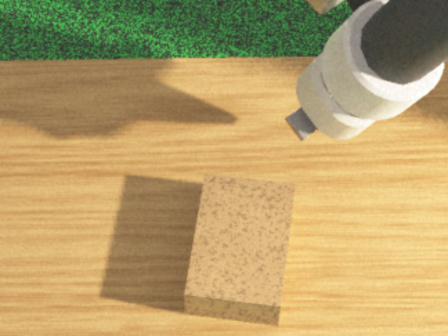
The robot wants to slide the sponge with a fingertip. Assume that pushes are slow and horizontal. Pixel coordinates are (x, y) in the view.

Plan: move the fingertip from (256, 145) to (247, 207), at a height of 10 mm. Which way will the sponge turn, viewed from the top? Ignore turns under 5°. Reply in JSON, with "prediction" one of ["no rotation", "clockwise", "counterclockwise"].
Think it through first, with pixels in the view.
In the view, it goes mostly down.
The center of mass is at (240, 248).
The push's line passes through the center of mass.
Pushing down, through the center of mass, slides it with almost no turn.
Answer: {"prediction": "no rotation"}
